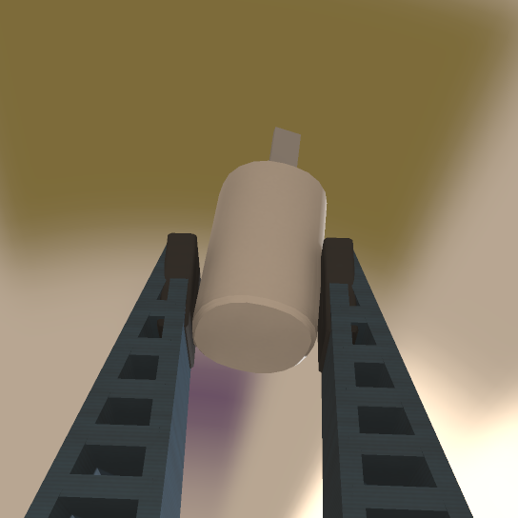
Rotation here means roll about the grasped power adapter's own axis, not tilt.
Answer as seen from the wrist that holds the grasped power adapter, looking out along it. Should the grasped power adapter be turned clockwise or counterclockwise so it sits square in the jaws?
counterclockwise
